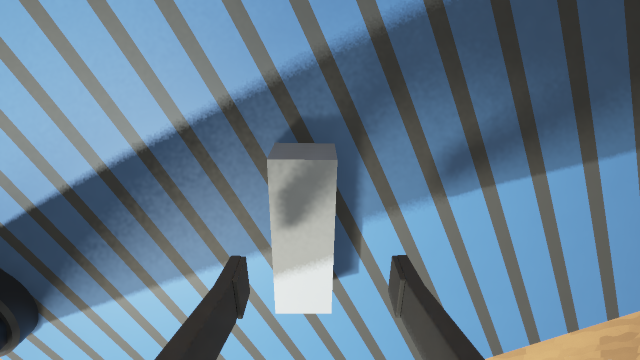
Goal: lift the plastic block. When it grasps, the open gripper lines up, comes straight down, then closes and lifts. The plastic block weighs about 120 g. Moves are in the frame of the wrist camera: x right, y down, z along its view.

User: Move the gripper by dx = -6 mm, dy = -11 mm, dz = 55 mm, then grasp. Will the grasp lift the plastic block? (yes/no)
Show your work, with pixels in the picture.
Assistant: Open fingertips: [258, 231] and [361, 231]
Their height above the table: 12 mm
Way in: clear.
The fingers overlap it by 20 mm from their tips.
Width at the pads: 38 mm
Once gripped, the pads press on it head-on.
Weight: about 120 g
Center of mass: [304, 231], 3 mm horizontally from the middle of where it's gripped
The pads can hold that.
Answer: yes

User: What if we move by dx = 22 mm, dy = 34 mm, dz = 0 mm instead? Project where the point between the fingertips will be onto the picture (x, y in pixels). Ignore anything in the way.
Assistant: [363, 343]

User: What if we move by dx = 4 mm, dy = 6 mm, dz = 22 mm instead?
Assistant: [326, 272]

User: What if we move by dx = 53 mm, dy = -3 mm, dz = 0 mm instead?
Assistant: [426, 268]

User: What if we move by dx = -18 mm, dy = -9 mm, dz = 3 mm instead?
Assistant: [284, 254]

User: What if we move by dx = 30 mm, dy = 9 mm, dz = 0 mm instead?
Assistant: [378, 291]

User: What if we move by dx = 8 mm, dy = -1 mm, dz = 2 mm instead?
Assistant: [335, 271]

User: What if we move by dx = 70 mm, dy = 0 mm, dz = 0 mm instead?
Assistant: [460, 274]

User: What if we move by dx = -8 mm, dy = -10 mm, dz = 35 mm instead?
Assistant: [306, 239]
